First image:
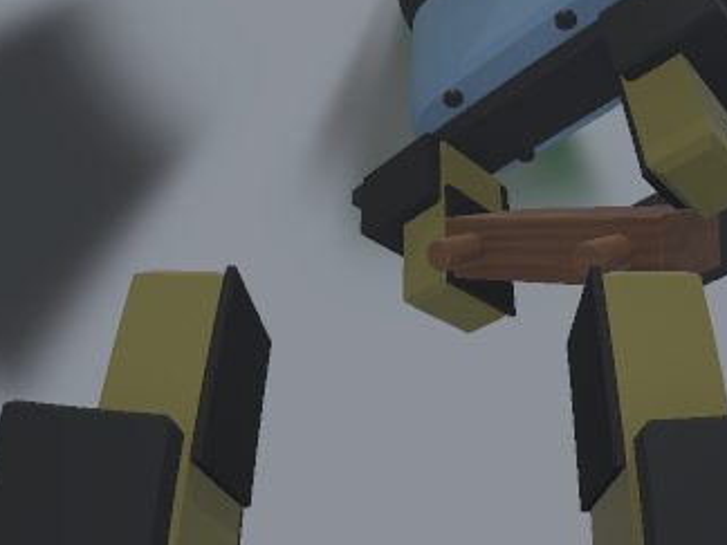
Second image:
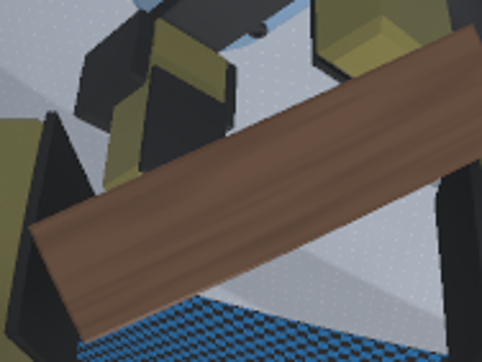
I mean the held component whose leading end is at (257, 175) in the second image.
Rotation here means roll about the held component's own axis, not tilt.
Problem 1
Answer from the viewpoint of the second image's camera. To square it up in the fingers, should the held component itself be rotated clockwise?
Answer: Yes
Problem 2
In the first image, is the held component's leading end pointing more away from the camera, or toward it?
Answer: Toward
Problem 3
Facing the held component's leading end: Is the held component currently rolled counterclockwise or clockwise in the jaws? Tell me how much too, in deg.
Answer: 24.9° clockwise
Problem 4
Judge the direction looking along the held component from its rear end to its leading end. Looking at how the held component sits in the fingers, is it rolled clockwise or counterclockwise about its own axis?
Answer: Counterclockwise
